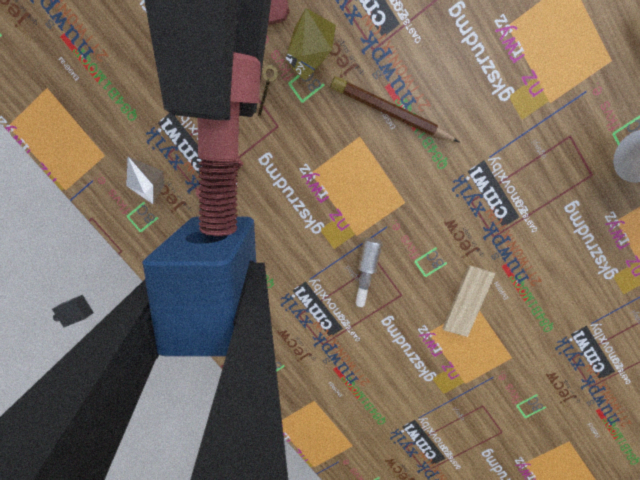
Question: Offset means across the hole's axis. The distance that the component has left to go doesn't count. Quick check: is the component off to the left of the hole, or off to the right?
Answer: It's off to the right.
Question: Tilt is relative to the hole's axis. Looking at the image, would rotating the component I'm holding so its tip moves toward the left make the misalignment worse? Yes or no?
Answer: Yes
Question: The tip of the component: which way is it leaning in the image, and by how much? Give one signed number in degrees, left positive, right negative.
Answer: 5°
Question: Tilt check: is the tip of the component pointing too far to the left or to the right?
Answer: left
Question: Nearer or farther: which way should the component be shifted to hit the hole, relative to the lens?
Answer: Nearer
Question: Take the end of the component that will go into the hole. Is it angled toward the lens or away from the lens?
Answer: Away from the lens
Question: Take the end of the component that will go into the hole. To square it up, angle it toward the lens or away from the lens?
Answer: Toward the lens
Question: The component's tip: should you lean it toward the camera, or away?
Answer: toward
